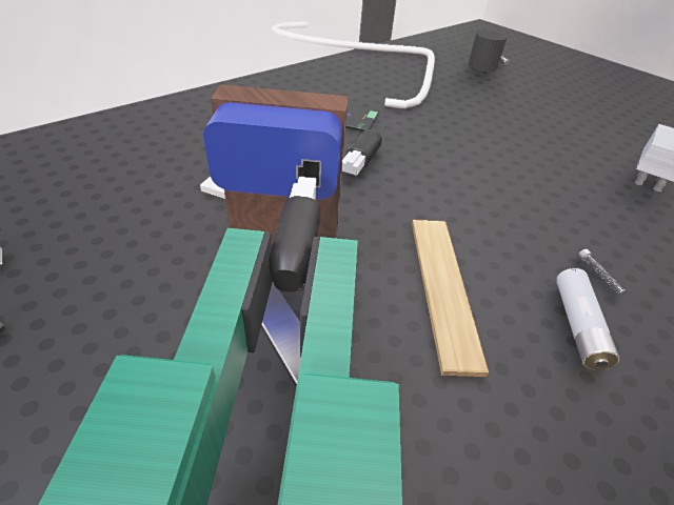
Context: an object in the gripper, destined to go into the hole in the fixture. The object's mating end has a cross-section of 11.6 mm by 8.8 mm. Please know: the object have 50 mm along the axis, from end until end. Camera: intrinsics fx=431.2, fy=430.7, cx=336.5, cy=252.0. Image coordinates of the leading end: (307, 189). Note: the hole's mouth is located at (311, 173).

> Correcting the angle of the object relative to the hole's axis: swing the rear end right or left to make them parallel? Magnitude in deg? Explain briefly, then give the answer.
Leading end at (307, 189)
50 mm back along its center line: (287, 280)
If it were straight, that would be at (287, 280)
The difference has a component of 0.3 px left
At about 3.16 px/mm, that's 0.3 / 3.16 = 0.1 mm
Its rear end leans asin(0.1 / 50) = 0° that way
=> 0°
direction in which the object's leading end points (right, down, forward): [0.08, -0.68, 0.73]
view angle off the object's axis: 36°
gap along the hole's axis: 11.7 mm
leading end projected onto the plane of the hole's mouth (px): (311, 173)
